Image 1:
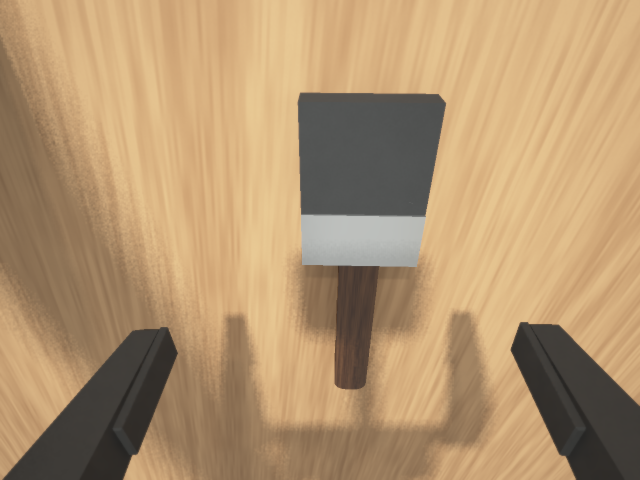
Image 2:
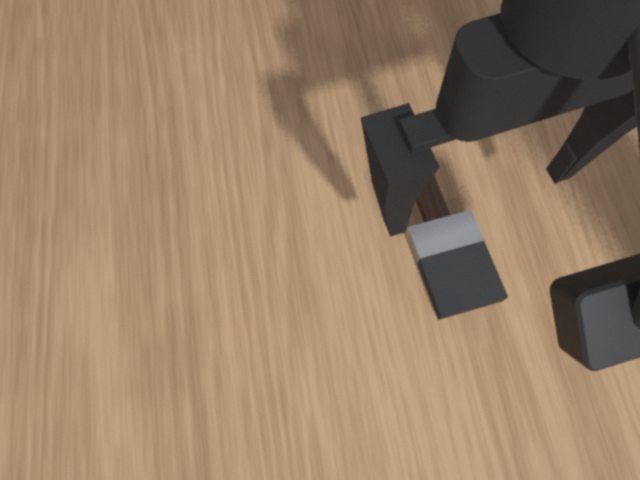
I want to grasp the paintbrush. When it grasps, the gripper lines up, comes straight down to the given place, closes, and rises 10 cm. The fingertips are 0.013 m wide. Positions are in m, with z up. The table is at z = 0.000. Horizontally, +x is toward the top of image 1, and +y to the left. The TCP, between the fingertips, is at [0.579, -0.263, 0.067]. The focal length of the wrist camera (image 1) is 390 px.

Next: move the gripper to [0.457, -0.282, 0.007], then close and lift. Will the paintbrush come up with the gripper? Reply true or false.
false

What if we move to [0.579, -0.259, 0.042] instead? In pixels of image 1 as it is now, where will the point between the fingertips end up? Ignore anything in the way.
[327, 284]

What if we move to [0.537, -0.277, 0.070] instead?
[375, 421]

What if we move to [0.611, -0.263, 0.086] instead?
[346, 307]
